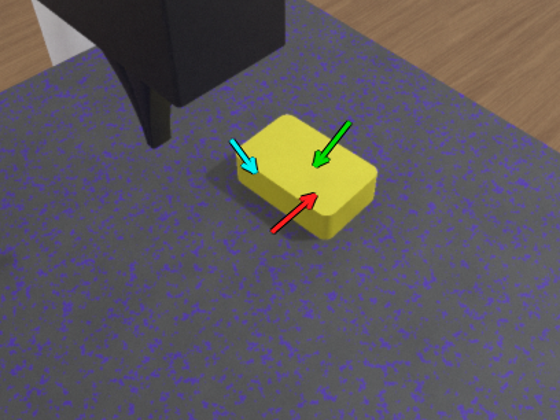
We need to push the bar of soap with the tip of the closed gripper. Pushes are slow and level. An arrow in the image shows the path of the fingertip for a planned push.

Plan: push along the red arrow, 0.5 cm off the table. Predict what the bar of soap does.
It slides, and turns counterclockwise by about 20° (seen from above).
